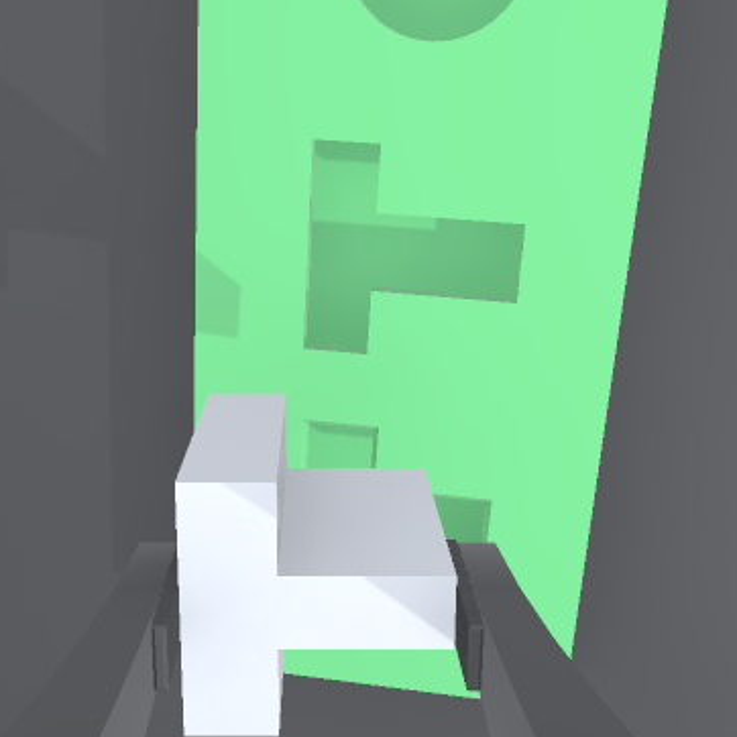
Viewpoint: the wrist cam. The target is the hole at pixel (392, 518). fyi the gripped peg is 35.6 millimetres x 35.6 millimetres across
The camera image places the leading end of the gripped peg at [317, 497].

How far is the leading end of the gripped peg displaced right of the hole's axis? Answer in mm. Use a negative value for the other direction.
-14.1

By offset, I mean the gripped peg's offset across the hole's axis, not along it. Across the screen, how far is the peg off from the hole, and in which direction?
14.1 mm to the left

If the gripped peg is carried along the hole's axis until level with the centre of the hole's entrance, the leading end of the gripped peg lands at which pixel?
[343, 431]

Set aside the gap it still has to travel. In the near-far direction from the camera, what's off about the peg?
It's too near the camera.

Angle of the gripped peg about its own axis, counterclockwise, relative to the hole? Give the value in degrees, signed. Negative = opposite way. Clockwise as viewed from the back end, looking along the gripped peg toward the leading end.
3.1

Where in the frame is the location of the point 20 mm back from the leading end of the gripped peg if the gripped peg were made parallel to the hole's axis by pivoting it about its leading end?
[296, 550]

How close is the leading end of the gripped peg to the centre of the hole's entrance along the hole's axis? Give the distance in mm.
31.5 mm

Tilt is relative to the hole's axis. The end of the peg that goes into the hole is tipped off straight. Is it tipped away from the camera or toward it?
away

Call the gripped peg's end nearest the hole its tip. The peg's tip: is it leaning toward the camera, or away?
away

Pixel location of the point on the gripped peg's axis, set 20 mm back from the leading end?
[317, 542]

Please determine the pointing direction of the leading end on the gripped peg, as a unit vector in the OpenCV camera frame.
[0.00, -0.27, 0.96]

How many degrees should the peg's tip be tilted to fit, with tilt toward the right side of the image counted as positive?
7.7°

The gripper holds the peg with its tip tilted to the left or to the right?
The tip is tilted to the left.
